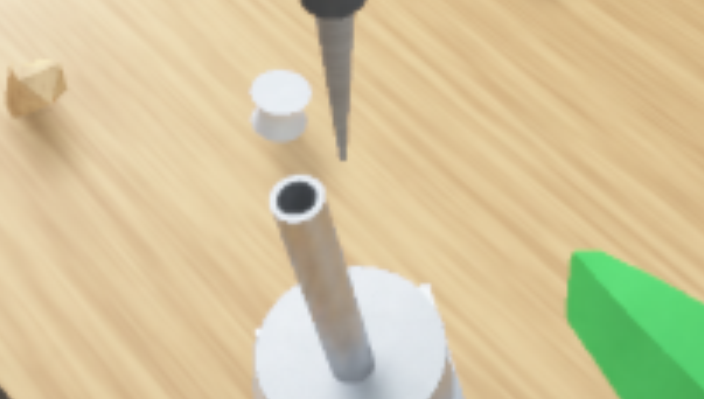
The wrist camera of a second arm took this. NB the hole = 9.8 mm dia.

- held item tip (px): [342, 159]
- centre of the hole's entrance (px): [296, 198]
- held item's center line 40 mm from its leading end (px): [334, 19]
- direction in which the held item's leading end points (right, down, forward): [0.12, 0.70, 0.71]
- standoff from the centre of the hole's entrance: 4.5 mm
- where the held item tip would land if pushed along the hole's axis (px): [346, 170]
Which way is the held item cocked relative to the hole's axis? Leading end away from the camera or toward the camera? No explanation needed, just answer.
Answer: toward
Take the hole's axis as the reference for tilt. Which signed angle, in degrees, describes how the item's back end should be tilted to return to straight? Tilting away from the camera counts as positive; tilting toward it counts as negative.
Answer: -5.8°
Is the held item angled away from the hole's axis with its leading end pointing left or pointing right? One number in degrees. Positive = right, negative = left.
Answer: -8.4
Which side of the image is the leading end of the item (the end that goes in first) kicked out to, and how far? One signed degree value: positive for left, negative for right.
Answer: 8.4°
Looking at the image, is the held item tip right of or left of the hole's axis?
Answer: right
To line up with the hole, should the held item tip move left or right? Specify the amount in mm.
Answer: left, 12.5 mm
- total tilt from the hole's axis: 10.2 deg
